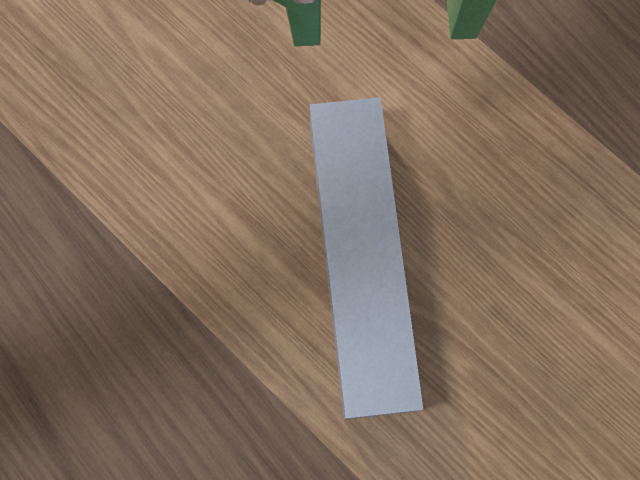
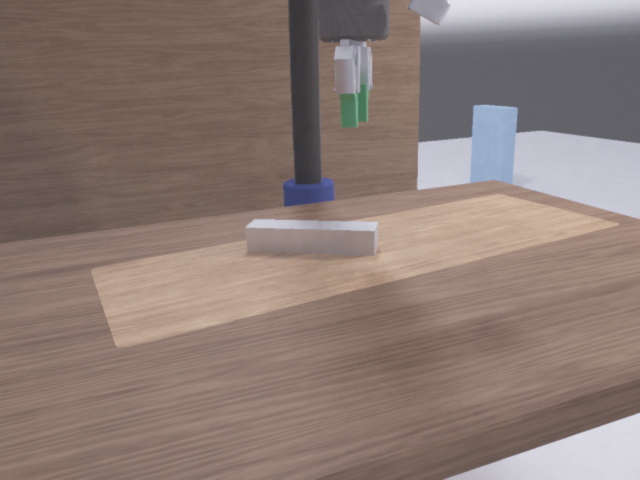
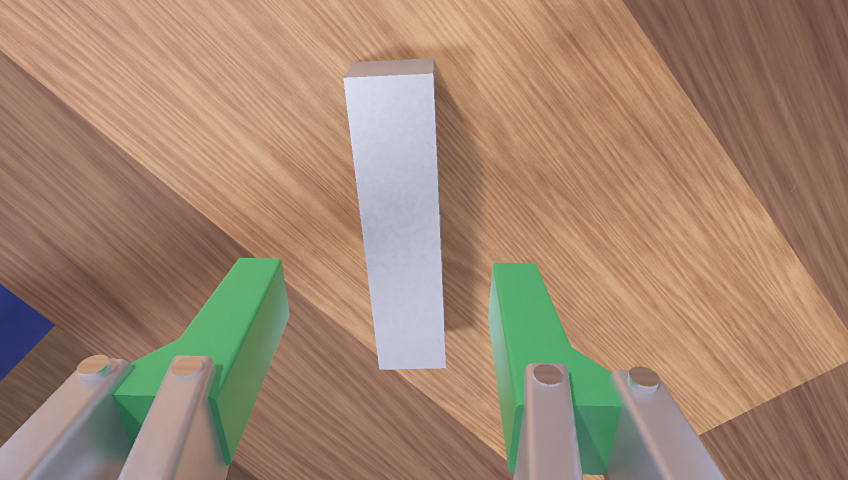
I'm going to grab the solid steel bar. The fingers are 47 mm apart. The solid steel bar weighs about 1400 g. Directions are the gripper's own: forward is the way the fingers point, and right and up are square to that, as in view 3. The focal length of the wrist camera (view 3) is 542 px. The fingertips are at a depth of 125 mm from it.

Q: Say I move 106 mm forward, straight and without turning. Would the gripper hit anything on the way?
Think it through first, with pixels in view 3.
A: Path of the gripper's tip: (387, 290) to (409, 138)
Height above the table: 150 mm to 44 mm
Nothing is in the way.
Answer: No.
